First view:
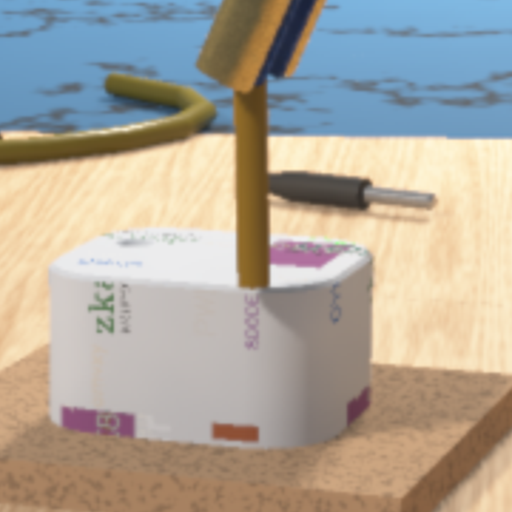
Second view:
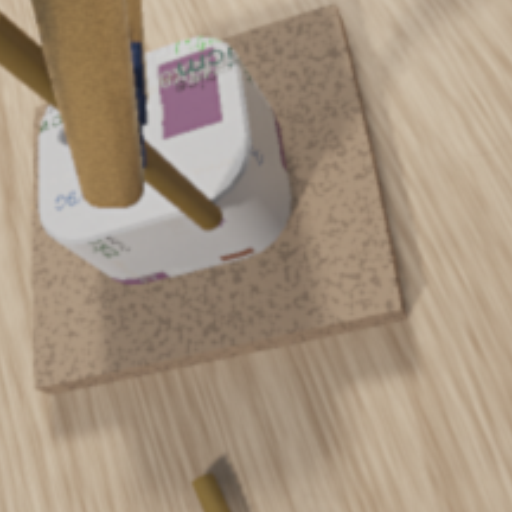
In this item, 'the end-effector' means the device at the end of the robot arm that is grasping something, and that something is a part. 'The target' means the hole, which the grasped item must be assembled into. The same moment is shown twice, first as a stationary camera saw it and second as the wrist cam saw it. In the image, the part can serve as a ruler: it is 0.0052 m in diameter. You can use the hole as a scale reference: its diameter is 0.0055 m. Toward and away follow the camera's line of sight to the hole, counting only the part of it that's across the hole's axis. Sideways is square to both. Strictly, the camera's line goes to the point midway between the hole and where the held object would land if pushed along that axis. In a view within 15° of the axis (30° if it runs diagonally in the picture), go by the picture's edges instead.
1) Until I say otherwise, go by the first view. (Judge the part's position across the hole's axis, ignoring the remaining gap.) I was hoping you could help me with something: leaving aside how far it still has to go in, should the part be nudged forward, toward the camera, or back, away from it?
back
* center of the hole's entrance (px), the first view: (135, 242)
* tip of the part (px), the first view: (253, 285)
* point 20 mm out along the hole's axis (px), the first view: (135, 123)
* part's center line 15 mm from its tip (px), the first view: (252, 189)
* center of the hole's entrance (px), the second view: (69, 133)
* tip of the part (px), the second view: (209, 217)
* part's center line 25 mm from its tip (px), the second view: (146, 162)
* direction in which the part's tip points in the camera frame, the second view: [0.42, 0.21, 0.88]
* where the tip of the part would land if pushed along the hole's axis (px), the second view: (212, 220)
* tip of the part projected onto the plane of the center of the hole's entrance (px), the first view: (253, 292)
